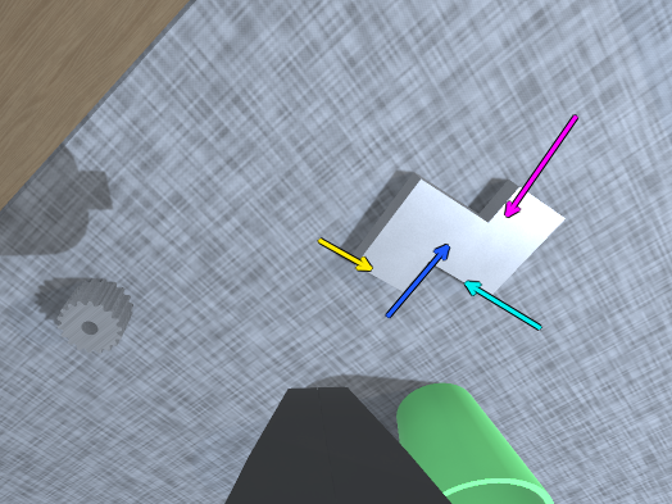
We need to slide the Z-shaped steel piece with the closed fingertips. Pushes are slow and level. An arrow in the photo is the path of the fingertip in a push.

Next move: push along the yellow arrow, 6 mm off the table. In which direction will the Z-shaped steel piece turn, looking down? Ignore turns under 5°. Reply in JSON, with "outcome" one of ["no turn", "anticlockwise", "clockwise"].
{"outcome": "anticlockwise"}
